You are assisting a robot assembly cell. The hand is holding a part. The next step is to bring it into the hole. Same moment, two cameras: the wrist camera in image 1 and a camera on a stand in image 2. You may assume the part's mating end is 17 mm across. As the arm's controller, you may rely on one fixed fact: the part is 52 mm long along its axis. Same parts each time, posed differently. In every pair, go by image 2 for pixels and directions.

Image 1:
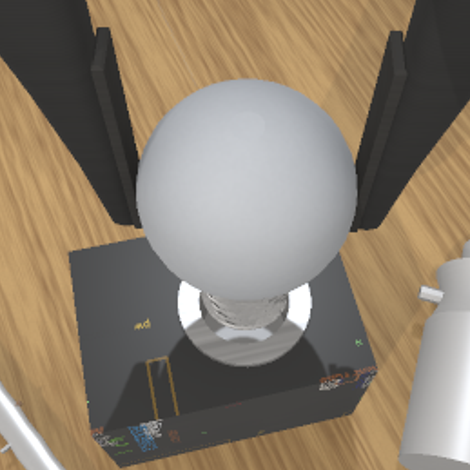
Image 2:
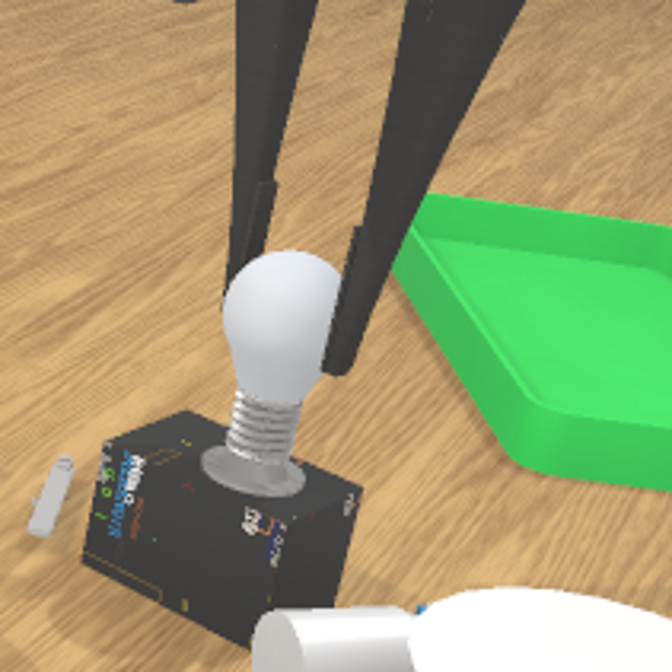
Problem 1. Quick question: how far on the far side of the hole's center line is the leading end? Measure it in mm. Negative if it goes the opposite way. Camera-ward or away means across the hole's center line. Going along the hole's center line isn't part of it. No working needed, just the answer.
0.0
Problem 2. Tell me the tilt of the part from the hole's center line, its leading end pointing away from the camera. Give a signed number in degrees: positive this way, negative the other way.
0
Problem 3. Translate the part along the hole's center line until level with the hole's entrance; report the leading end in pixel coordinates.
(253, 468)

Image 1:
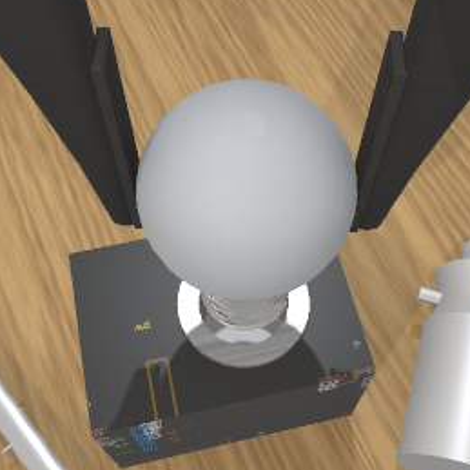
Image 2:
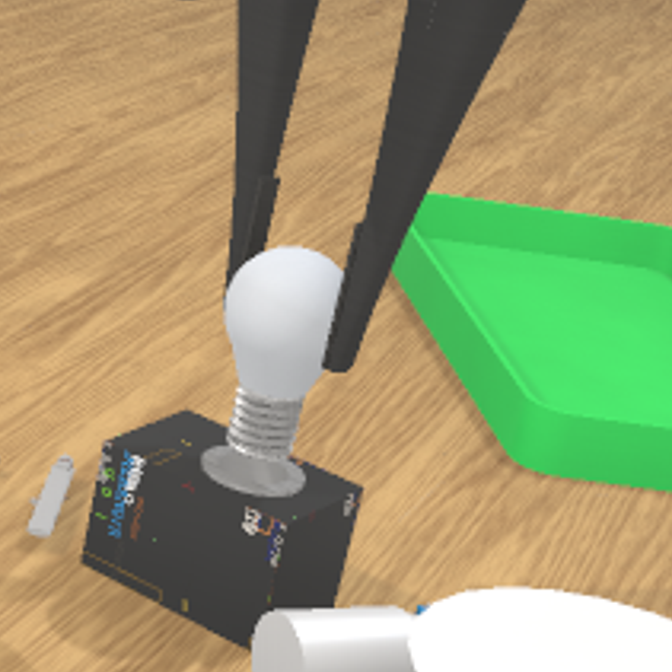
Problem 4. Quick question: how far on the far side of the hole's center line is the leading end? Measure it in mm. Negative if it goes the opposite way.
-0.3
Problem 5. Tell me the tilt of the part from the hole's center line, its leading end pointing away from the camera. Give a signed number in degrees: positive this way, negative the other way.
0
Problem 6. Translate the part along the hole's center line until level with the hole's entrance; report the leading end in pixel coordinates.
(253, 468)
